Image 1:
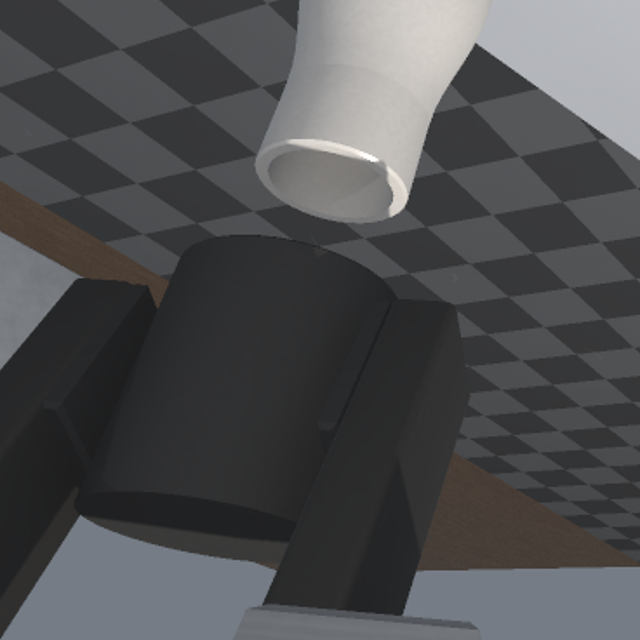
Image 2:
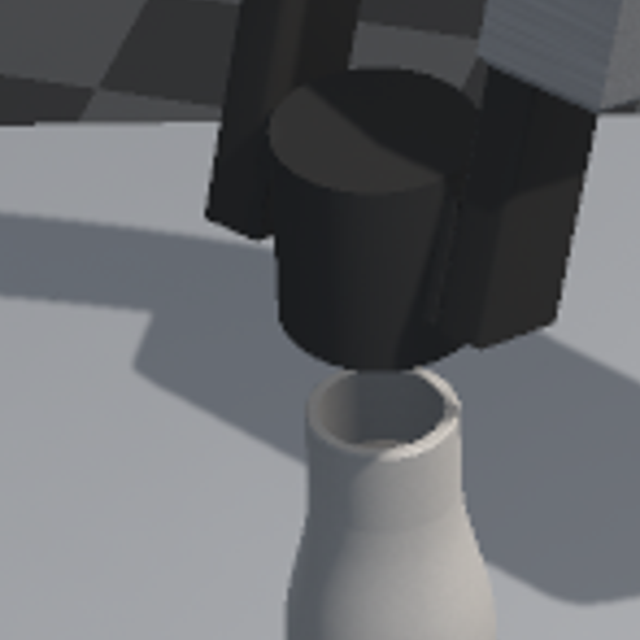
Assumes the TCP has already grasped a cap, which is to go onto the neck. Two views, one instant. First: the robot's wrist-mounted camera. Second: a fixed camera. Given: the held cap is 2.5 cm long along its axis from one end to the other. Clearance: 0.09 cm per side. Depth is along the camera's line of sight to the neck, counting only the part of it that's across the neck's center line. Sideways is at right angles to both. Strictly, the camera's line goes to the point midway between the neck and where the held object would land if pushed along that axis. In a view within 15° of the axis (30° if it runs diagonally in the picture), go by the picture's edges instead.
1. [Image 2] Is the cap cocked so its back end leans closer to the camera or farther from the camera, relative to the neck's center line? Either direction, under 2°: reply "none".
none
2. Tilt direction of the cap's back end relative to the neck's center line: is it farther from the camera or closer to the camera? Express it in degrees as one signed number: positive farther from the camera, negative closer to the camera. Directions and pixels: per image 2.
0.0
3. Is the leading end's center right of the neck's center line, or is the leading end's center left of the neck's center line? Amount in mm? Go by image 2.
Right, 0.5 mm
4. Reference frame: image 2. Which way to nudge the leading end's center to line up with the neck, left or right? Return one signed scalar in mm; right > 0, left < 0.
-0.5
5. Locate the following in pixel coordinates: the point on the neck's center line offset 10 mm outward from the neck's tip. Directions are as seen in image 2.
(378, 339)
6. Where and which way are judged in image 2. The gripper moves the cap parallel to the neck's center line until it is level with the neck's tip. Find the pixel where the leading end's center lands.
(386, 404)
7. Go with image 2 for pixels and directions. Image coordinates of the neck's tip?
(381, 408)
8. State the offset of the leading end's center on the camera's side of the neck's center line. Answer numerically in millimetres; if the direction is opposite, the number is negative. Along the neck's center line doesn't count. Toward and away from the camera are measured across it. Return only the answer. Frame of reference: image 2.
-0.6
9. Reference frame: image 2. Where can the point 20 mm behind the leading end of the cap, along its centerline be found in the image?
(377, 165)
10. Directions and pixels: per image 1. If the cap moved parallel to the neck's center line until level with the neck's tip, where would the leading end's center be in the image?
(329, 181)
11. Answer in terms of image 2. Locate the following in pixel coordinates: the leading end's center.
(382, 309)
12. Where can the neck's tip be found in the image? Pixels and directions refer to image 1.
(331, 185)
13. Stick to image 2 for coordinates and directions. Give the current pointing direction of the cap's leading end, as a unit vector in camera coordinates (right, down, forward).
[0.00, 0.73, 0.69]
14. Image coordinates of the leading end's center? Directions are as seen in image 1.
(292, 288)
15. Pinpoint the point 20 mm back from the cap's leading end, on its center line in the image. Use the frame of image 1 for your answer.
(227, 477)
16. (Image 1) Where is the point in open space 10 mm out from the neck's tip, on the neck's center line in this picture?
(305, 260)
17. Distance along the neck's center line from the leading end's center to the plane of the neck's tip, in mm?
13.8 mm
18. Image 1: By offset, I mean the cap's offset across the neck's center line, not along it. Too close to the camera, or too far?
Too close.
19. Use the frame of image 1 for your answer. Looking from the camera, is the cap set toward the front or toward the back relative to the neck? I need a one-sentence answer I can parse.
It is set toward the front.
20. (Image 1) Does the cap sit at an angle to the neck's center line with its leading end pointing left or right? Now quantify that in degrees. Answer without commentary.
Left, 0.1°
